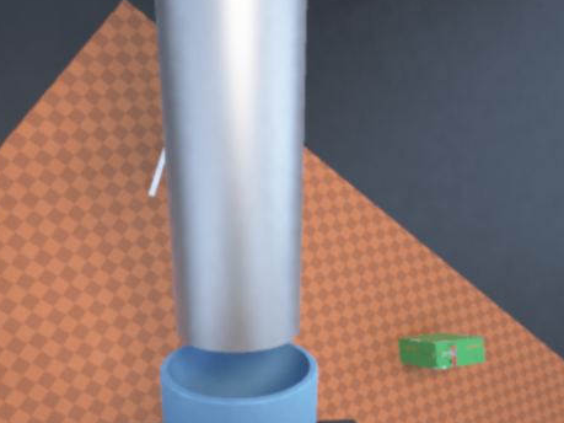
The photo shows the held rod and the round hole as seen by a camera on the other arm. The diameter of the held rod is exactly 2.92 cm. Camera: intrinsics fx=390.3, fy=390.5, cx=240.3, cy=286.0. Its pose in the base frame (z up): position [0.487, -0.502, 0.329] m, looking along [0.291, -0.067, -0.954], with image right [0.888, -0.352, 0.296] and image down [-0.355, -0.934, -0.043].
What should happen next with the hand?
It's lined up and straight, so slide it straight in.
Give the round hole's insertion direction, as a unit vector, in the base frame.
[-0.26, -0.93, -0.27]
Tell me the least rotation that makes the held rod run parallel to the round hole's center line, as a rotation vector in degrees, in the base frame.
[0, 0, 0]
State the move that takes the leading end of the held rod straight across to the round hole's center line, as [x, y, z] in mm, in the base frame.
[0.0, 0.0, 0.0]
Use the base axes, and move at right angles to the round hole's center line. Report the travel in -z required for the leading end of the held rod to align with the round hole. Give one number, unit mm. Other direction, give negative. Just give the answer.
0
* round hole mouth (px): (238, 361)
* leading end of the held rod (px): (238, 327)
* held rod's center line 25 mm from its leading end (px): (235, 220)
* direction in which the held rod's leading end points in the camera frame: [0.02, 0.97, 0.24]
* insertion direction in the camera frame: [0.02, 0.97, 0.24]
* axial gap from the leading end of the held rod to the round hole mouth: 9 mm
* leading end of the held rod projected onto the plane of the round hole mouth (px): (238, 361)
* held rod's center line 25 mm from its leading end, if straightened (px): (235, 220)
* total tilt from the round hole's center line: 0°
